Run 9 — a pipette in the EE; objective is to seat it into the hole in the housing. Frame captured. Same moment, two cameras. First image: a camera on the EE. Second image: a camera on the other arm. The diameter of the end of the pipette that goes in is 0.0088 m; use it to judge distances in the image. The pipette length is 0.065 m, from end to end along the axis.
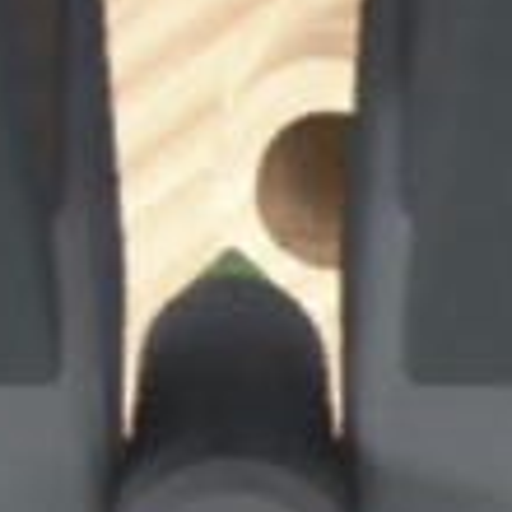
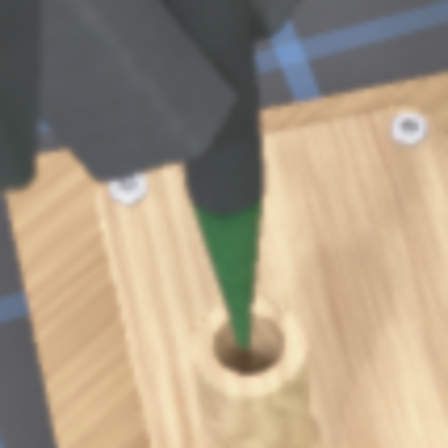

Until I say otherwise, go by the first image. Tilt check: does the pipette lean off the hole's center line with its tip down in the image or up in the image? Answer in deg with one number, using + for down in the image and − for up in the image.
4
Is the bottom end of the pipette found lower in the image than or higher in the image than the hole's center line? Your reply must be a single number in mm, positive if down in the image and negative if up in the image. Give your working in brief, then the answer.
Tip at (232, 262), hole at (332, 190)
Gap along the axis ≈ 9.3 mm
Pushed straight in, it lands at (248, 223)
Its miss has a component of 34.4 px down in the image
Scale that way ≈ 16.91 px/mm
Offset = 34.4 / 16.91 = 2.0 mm
=> 2.0
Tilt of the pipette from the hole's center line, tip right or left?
Left
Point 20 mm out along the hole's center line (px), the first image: (305, 277)
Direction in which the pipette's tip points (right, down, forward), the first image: [0.00, -0.42, 0.91]
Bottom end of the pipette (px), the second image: (243, 342)
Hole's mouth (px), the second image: (248, 344)
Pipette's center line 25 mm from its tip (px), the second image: (228, 205)
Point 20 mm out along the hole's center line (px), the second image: (241, 257)
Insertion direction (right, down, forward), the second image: [0.01, 0.46, 0.89]
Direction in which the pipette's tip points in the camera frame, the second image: [0.03, 0.56, 0.82]
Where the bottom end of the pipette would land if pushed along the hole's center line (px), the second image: (247, 380)
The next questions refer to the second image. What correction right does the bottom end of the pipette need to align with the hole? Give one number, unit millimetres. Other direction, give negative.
0.6
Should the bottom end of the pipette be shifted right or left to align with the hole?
Right
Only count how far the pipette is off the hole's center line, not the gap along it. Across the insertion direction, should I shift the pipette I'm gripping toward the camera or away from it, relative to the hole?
I should shift it away from the camera.
